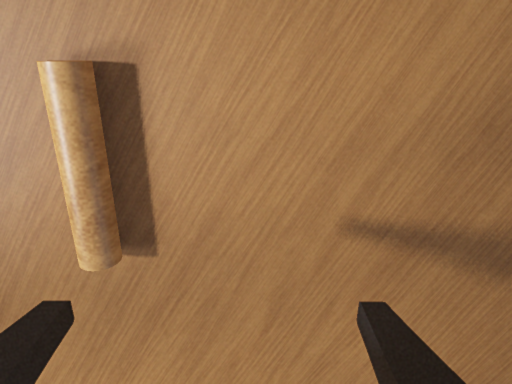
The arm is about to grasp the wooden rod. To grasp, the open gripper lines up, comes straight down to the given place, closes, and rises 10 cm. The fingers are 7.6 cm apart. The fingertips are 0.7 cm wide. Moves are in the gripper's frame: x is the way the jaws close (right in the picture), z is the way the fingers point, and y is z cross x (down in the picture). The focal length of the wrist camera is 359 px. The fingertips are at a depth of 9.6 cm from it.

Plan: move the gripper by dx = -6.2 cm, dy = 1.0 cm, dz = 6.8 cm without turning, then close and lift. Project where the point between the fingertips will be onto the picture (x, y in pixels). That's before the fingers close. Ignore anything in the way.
(94, 226)

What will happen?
It's held firmly, and lifts cleanly.

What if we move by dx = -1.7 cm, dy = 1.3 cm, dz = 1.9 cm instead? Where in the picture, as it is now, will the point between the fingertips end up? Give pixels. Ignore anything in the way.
(170, 303)

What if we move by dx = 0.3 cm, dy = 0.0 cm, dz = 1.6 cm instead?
(230, 275)
